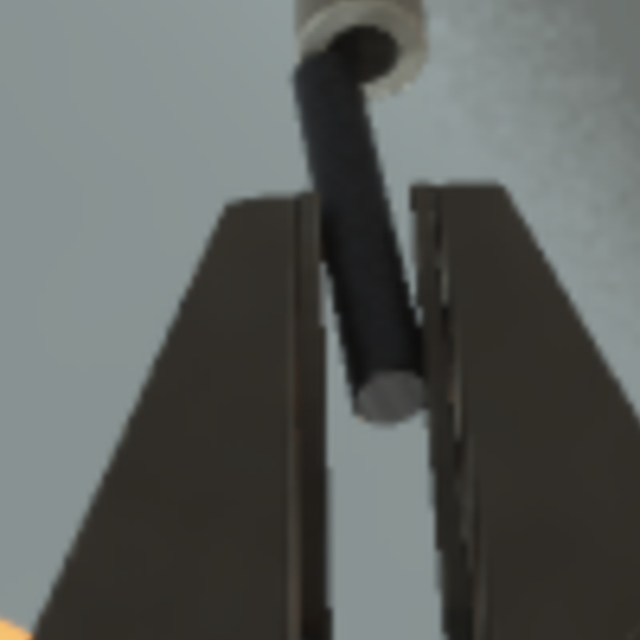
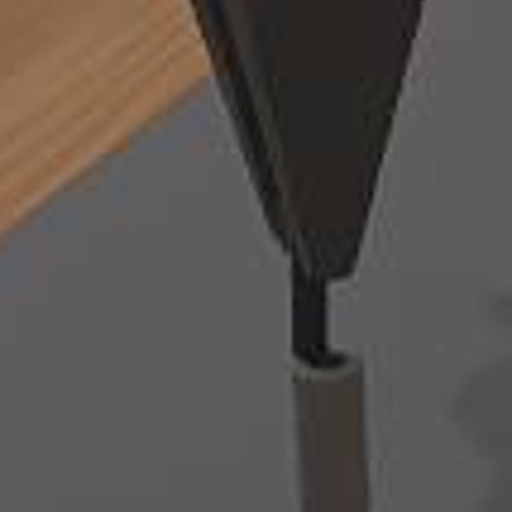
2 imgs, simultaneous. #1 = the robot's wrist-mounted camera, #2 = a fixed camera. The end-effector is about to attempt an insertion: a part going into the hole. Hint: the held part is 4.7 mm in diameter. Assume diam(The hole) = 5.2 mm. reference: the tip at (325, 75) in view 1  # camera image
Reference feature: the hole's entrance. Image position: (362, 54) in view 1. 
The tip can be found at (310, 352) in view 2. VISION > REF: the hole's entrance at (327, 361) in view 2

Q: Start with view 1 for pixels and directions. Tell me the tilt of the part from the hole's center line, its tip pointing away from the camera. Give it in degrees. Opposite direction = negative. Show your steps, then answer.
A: Tip at (325, 75)
20 mm back along its center line: (369, 289)
If it were straight, that would be at (331, 292)
The difference has a component of 0.4 px away from the camera
At about 12.15 px/mm, that's 0.4 / 12.15 = 0.0 mm
Its back end leans asin(0.0 / 20) = 0° that way
Answer: 0
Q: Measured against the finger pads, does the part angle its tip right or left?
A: Left
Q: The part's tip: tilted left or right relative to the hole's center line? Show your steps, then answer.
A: Tip at (325, 75)
20 mm back along its center line: (369, 289)
If it were straight, that would be at (331, 292)
The difference has a component of 38.6 px right
At about 16.77 px/mm, that's 38.6 / 16.77 = 2.3 mm
Its back end leans asin(2.3 / 20) = 7° that way, so its tip points left
Answer: Left
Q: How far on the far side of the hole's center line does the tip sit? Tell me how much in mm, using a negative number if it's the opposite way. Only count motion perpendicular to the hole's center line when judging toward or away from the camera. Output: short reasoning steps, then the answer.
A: View 1: tip at (325, 75), hole at (362, 54)
View 2: tip at (310, 352), hole at (327, 361)
Let g be the gap along the axis, d the offset away from view 1's camera, and s the offset to the right in view 1
s ≈ -2.6 mm
In view 1 it looks 1.2 mm out along the axis: 0.63 g + 0.77 d + 0.01 s = 1.2
In view 2 it looks 1.2 mm out along the axis: 0.91 g - 0.13 d - 0.4 s = 1.2
Solving: g = 0.4 mm, d = 1.3 mm
Answer: 1.3
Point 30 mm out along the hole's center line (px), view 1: (381, 403)
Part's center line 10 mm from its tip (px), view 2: (309, 282)
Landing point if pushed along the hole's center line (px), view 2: (310, 355)
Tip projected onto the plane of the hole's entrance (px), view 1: (325, 71)
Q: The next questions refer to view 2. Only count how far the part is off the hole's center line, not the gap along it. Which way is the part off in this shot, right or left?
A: It's off to the left.
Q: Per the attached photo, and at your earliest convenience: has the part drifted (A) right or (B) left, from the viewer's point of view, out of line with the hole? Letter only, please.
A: B
